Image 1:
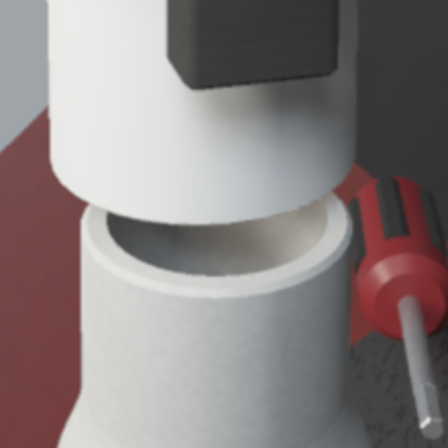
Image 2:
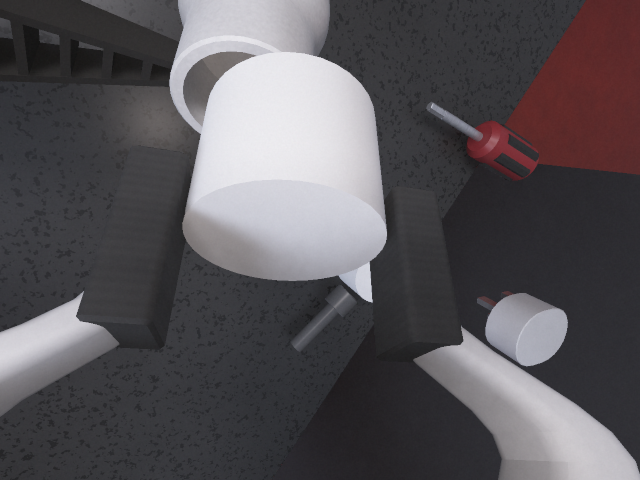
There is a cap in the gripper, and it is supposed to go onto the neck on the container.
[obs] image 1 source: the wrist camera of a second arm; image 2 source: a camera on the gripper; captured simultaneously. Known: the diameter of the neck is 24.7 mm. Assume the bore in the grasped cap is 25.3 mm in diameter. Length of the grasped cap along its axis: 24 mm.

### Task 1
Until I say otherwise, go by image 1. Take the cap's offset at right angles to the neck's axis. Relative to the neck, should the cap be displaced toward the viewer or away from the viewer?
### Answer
Toward the viewer
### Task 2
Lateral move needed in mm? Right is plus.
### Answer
1.3 mm
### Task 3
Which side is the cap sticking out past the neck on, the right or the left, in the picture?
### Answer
left
